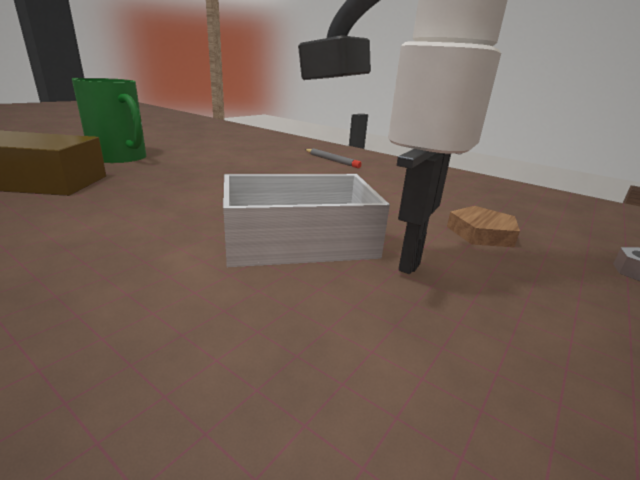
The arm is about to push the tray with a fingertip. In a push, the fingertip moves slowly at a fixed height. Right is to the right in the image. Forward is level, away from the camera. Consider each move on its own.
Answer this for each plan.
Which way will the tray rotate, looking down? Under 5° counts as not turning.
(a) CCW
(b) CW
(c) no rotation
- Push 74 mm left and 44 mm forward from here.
a
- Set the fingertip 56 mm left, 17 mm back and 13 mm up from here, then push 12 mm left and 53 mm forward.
a
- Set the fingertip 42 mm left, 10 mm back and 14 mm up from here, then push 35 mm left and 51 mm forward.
a
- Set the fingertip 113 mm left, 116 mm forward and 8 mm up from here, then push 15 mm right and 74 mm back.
a
